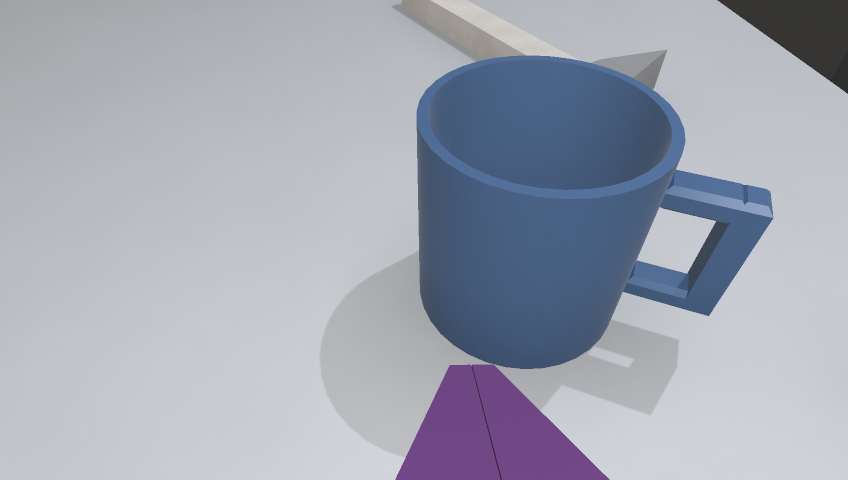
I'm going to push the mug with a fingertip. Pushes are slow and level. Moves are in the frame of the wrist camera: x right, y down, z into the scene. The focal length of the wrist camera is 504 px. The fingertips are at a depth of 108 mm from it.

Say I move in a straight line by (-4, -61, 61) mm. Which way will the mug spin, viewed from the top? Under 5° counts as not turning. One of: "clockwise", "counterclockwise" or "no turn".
clockwise

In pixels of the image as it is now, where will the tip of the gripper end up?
(441, 158)

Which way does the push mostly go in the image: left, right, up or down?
up

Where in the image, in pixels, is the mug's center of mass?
(541, 229)

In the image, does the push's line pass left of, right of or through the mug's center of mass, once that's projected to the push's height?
Left of it

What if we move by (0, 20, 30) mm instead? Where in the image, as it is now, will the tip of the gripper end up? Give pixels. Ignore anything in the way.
(460, 435)
